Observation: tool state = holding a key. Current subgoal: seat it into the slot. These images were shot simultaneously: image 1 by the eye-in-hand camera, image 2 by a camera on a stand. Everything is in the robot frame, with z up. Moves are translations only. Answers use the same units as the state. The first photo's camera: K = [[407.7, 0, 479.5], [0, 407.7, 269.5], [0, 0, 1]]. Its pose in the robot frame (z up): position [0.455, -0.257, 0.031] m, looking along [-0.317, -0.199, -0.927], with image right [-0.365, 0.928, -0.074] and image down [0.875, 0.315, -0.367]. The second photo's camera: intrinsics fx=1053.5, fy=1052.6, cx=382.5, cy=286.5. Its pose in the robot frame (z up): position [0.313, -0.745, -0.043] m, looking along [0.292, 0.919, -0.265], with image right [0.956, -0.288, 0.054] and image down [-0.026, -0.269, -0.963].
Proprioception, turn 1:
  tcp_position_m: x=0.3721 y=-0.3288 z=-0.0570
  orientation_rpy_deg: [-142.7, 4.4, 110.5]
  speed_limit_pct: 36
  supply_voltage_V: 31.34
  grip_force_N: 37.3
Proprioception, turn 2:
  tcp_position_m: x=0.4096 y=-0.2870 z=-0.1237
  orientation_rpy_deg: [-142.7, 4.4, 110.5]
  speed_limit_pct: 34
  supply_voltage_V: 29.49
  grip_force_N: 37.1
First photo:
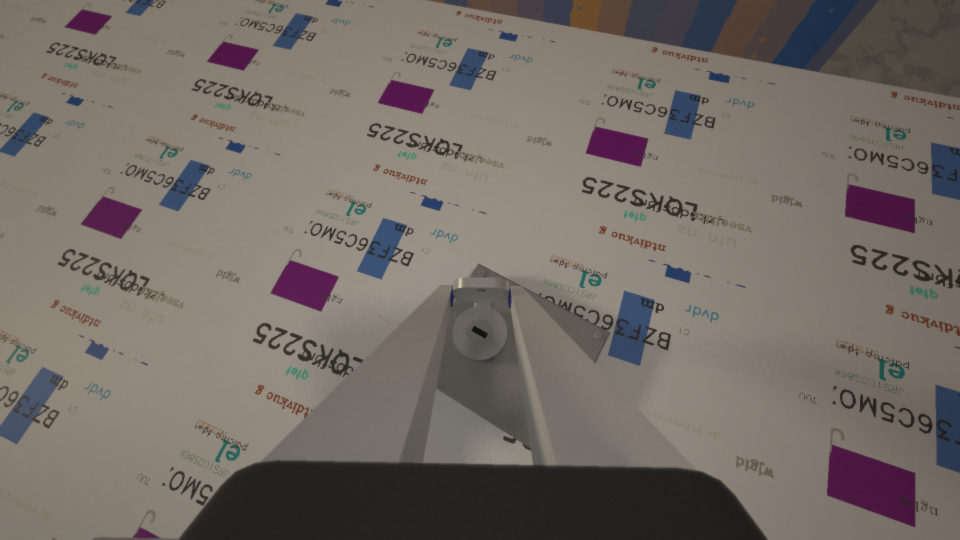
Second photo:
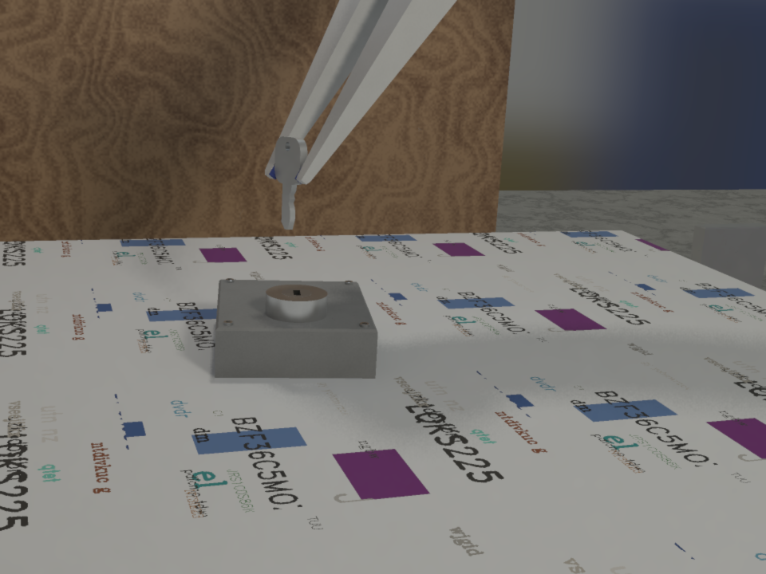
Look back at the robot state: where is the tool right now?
x=0.4096 y=-0.2870 z=-0.1237
